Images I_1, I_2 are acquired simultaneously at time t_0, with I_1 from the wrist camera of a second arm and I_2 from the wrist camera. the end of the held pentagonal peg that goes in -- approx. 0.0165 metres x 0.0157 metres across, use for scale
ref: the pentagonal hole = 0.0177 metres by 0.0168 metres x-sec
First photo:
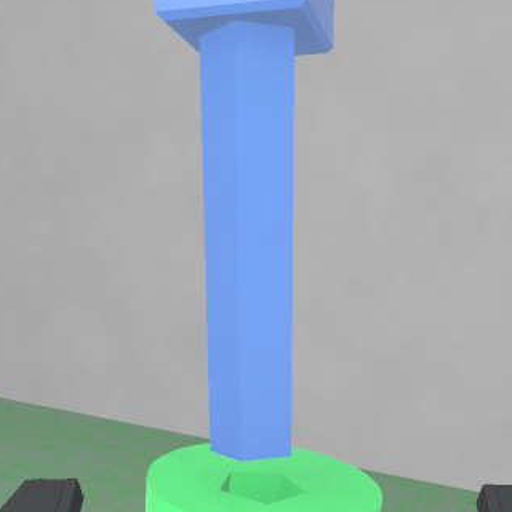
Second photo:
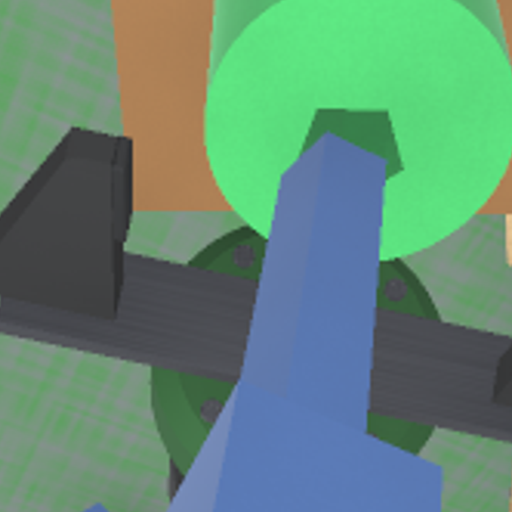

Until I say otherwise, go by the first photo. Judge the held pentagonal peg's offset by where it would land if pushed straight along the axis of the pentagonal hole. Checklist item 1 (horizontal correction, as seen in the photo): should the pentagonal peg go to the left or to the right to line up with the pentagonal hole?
Right

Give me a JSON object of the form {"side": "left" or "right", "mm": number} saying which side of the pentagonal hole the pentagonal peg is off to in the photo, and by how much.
{"side": "left", "mm": 2}

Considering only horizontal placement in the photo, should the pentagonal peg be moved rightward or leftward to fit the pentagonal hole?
It should be moved rightward.

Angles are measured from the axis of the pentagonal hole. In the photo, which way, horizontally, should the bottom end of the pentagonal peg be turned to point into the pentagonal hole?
Left

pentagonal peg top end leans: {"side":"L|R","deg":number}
{"side":"L","deg":6}

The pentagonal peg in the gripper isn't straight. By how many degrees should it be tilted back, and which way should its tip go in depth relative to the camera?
4°, tip away from the camera

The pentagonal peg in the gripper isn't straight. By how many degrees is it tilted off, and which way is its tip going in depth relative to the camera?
4°, tip toward the camera

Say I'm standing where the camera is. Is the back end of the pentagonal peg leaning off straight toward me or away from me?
Away

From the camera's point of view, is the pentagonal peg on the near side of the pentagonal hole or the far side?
The near side.

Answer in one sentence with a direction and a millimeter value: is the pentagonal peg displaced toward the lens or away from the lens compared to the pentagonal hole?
It is displaced 1 mm toward the lens.
